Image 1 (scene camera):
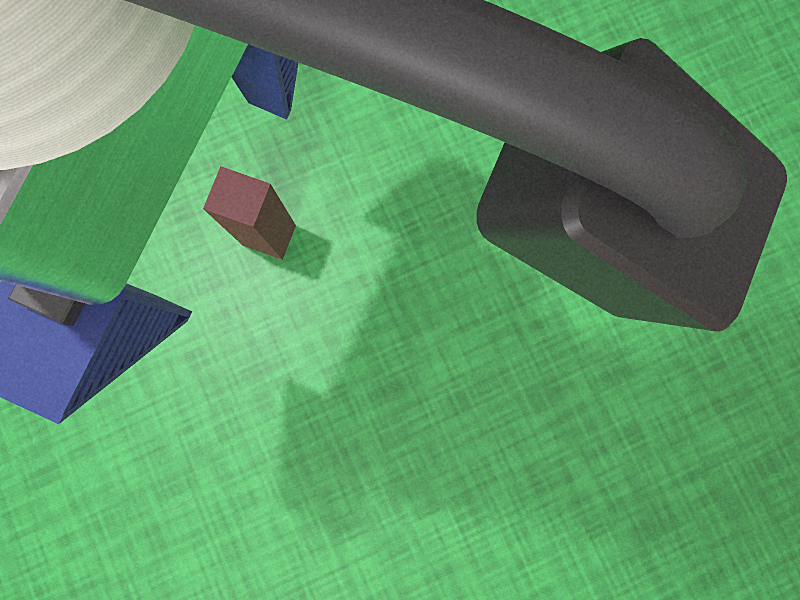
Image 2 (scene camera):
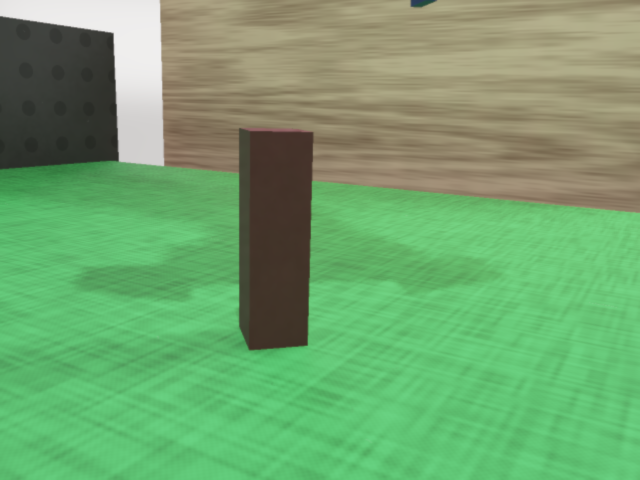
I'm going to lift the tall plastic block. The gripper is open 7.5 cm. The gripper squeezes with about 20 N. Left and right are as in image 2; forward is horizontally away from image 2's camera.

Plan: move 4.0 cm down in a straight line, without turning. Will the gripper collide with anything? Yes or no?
No
